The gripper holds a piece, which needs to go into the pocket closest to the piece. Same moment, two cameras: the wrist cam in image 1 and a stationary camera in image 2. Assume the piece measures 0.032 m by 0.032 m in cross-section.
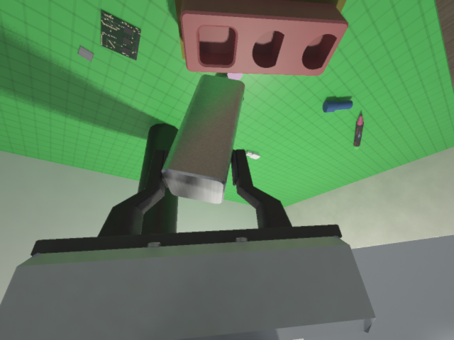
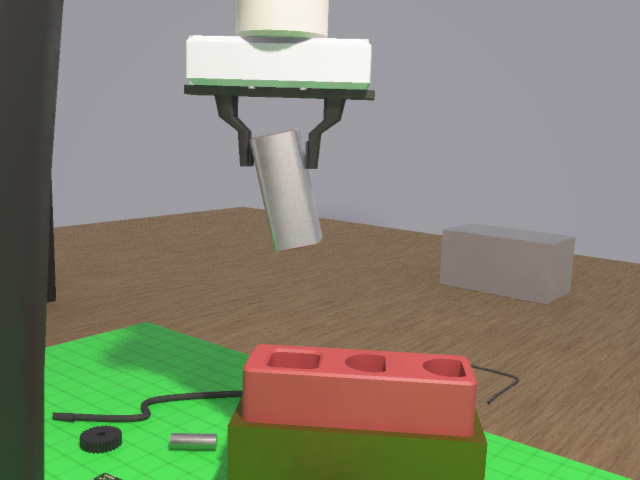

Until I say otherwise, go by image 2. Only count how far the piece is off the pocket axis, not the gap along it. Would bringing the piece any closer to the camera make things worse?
No
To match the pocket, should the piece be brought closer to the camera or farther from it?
Closer
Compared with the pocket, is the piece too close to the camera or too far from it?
Too far
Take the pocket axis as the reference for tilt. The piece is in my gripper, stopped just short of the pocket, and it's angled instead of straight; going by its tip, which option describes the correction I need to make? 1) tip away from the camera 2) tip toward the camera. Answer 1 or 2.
1
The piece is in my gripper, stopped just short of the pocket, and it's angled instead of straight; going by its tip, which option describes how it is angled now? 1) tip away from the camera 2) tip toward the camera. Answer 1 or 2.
2
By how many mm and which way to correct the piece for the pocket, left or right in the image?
1.2 mm left
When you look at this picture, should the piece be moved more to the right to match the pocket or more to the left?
left
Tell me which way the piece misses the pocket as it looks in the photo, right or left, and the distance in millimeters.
Right, 1.2 millimeters
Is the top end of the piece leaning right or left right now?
Left
